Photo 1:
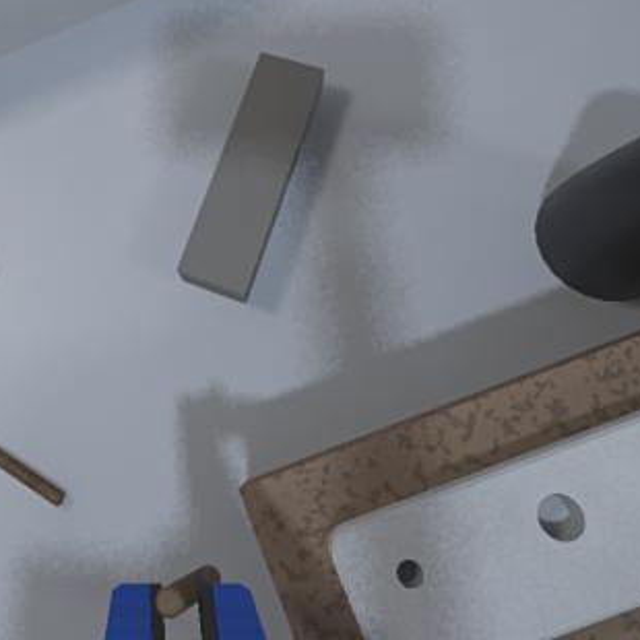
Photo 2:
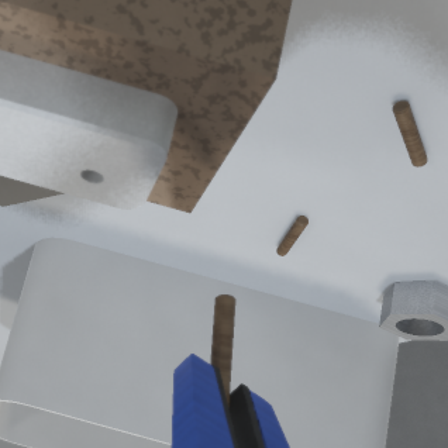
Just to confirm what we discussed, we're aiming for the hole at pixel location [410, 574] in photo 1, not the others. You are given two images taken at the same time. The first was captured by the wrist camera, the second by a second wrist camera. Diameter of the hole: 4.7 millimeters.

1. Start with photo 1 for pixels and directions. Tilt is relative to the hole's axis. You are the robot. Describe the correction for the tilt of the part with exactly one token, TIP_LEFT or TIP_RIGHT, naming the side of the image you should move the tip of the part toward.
TIP_LEFT
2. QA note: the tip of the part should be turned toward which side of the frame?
Left
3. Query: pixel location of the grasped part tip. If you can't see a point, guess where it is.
[209, 577]
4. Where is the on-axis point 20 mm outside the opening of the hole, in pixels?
[430, 592]
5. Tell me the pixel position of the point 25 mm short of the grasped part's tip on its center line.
[171, 601]
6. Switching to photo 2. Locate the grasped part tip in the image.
[225, 296]
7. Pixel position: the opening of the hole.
[91, 177]
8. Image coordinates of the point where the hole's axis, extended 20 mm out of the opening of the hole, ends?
[66, 268]
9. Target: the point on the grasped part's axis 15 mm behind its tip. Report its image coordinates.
[220, 367]
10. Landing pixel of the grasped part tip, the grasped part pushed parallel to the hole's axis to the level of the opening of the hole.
[235, 246]
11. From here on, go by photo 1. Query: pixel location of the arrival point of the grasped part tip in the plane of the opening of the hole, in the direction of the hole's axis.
[214, 568]
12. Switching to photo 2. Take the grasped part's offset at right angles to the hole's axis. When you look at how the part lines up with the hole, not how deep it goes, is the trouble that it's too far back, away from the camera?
Yes
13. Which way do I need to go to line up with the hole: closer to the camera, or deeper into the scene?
Closer to the camera.
